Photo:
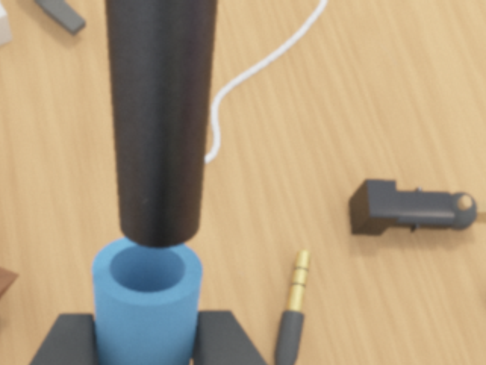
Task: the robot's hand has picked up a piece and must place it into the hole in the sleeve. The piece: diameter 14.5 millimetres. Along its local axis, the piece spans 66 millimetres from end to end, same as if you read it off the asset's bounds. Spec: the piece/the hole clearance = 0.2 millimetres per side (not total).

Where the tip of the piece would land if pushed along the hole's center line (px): [157, 270]
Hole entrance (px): [147, 267]

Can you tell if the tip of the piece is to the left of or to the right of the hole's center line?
Right

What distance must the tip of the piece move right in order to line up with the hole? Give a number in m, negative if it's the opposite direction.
-0.0019
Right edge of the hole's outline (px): [185, 268]
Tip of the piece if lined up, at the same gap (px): [148, 219]
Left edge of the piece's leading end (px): [119, 222]

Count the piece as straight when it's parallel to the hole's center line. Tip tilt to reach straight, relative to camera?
2° toward the camera.

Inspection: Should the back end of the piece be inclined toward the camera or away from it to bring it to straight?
The back end should be inclined 2° away from the camera.
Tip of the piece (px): [159, 223]

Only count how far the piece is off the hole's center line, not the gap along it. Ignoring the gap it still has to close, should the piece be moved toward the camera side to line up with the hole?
No
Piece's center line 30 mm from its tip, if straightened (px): [169, 28]

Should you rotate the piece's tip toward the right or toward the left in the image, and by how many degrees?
Toward the left, 2°

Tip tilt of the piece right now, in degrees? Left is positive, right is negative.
-2°
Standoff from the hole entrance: 0.0107 m
